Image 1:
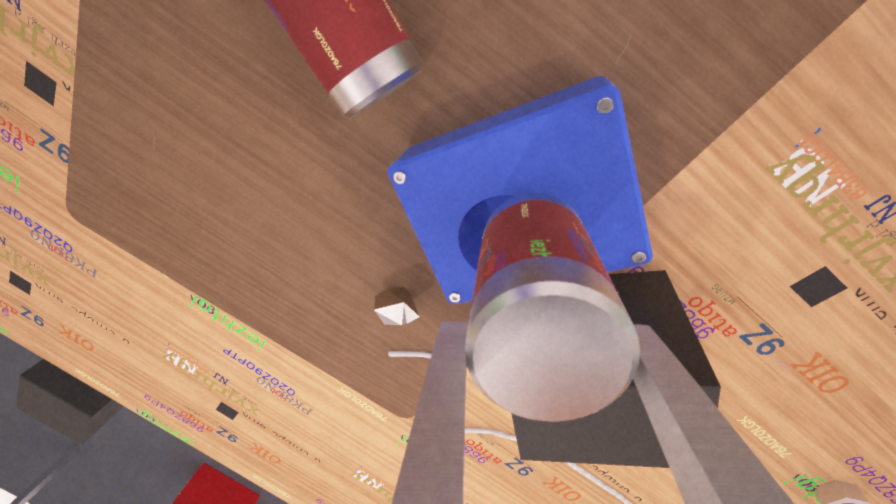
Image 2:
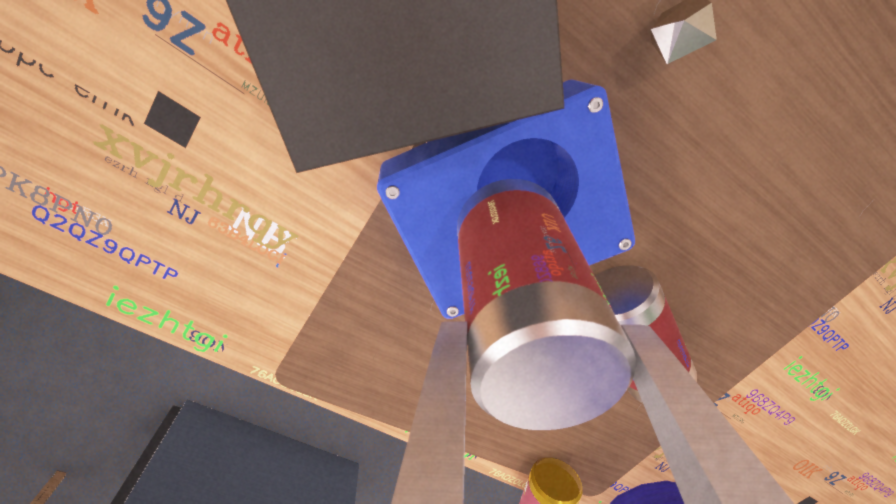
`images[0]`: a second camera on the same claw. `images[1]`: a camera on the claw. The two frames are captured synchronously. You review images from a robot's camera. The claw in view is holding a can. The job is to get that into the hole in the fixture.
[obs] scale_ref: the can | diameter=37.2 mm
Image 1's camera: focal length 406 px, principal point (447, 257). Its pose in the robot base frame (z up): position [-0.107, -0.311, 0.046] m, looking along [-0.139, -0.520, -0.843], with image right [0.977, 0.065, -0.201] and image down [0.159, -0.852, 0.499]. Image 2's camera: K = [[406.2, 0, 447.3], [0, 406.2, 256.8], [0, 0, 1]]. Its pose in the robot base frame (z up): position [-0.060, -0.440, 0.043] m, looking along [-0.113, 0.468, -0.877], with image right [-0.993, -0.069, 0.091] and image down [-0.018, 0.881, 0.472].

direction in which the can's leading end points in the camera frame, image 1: [0.14, -0.40, 0.91]
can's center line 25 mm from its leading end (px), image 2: (518, 262)
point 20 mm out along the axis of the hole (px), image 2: (543, 210)
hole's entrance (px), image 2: (528, 190)
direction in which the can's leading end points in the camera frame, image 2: [-0.03, -0.57, 0.82]
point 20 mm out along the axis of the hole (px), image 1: (501, 265)
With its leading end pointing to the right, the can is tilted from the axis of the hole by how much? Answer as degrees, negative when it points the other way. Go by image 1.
-4
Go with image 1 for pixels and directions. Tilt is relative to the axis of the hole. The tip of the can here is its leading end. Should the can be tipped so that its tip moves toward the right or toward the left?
Its tip should move toward the right.
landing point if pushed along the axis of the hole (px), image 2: (500, 211)
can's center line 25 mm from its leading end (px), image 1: (536, 268)
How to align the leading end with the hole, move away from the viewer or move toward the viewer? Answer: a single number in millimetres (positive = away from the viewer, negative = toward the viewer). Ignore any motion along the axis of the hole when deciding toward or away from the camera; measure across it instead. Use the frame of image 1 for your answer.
8.1
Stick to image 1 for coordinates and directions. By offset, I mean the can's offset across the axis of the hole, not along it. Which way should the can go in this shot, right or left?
It should go left.
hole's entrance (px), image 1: (505, 240)
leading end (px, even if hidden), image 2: (507, 223)
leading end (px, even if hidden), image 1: (532, 239)
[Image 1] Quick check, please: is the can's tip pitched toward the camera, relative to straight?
No
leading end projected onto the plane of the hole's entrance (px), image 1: (533, 225)
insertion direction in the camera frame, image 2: [-0.09, -0.47, 0.88]
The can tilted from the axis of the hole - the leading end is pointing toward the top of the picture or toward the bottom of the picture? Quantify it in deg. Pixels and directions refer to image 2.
7° up
